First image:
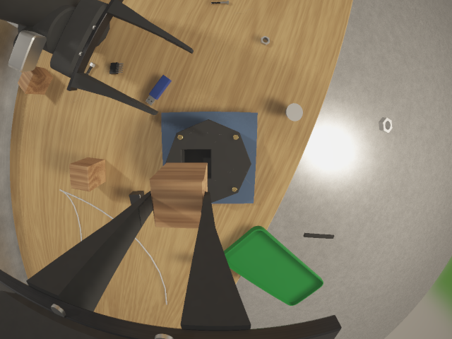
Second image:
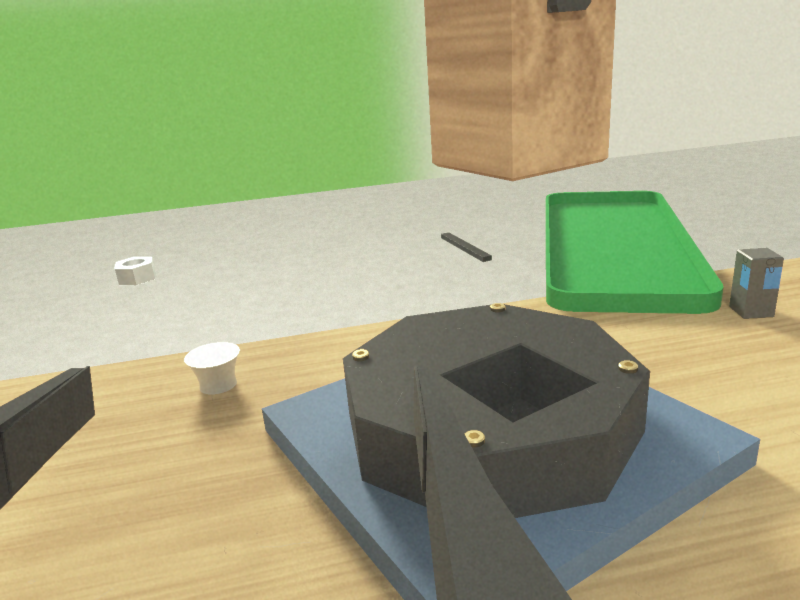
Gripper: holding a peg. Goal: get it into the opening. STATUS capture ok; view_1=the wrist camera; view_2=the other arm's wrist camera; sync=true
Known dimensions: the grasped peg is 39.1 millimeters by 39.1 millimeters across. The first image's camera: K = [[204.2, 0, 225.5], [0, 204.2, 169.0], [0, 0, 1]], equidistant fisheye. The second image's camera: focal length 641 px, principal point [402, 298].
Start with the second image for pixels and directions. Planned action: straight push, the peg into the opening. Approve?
Yes. It's lined up and straight, so push it straight in.

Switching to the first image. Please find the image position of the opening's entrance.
[196, 164]

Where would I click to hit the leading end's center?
[187, 181]

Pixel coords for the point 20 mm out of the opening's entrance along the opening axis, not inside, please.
[194, 167]

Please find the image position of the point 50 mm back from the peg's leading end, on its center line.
[178, 202]

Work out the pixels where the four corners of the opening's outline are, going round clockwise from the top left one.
[181, 149], [210, 149], [211, 178], [182, 178]

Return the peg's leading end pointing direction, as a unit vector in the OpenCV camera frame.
[-0.04, -0.25, 0.97]

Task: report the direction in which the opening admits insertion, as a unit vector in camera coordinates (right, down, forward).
[-0.04, -0.25, 0.97]

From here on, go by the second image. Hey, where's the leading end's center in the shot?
[517, 164]

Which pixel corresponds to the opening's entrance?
[517, 378]

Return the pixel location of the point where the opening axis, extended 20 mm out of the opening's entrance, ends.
[517, 328]

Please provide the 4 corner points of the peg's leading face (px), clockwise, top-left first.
[437, 166], [521, 150], [602, 161], [512, 181]

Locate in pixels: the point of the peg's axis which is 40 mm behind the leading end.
[517, 28]

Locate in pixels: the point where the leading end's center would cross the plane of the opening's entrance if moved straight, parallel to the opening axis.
[517, 378]

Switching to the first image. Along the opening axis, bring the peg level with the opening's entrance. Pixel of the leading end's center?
[196, 164]
